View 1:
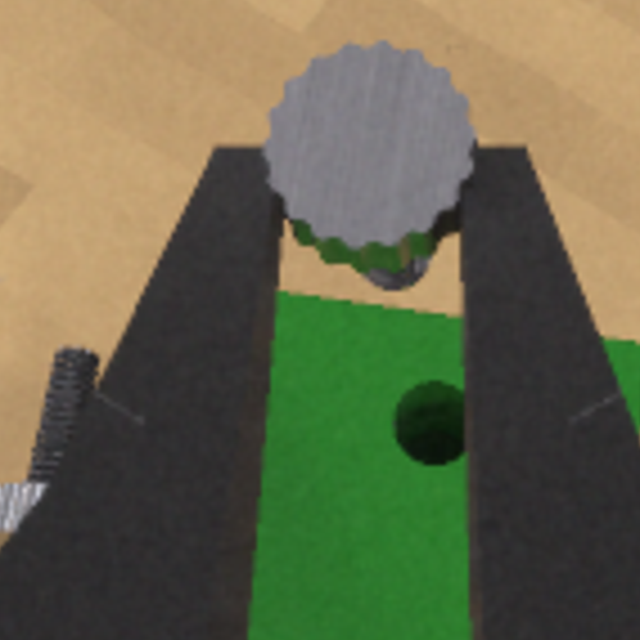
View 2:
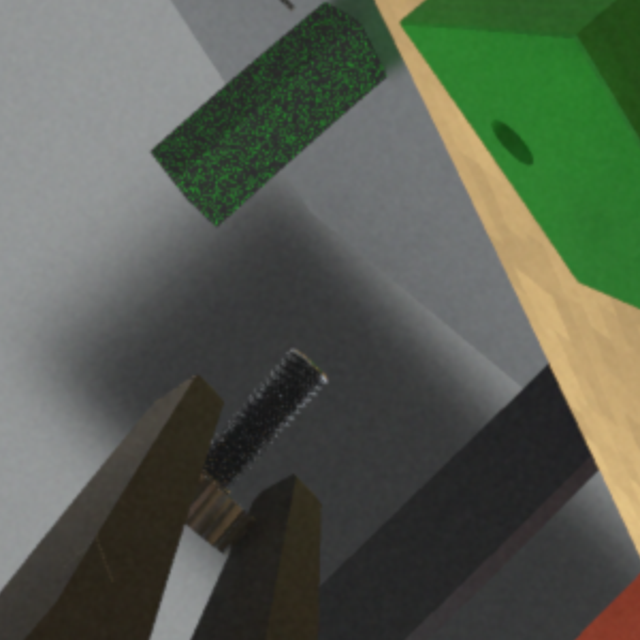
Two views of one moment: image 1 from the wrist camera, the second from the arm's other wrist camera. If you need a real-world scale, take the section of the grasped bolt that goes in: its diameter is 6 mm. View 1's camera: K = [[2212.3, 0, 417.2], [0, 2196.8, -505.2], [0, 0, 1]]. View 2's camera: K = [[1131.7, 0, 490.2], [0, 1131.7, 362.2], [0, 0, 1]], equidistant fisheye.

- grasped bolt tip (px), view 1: (394, 253)
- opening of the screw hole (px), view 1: (434, 423)
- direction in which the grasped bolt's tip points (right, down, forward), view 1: [0.06, 0.60, 0.80]
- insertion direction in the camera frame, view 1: [0.00, 0.67, 0.74]
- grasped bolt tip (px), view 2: (310, 364)
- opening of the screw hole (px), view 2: (512, 142)
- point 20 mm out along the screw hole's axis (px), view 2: (392, 252)
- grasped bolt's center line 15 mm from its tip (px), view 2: (225, 460)
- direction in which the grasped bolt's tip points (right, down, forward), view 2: [0.63, -0.74, 0.23]
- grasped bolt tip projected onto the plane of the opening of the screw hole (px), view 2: (527, 162)
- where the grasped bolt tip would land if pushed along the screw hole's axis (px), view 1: (398, 424)
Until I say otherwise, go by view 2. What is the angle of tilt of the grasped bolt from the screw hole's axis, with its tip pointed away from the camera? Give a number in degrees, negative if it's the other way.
4
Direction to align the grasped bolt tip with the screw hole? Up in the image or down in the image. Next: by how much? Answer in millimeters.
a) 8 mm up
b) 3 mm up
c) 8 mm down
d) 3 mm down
b
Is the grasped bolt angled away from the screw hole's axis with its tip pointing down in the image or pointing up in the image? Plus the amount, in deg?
5° up
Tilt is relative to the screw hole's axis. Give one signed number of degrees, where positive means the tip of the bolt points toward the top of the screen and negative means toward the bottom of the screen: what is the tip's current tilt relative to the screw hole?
5
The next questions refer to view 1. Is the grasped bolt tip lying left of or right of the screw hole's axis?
left
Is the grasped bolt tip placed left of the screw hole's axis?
yes
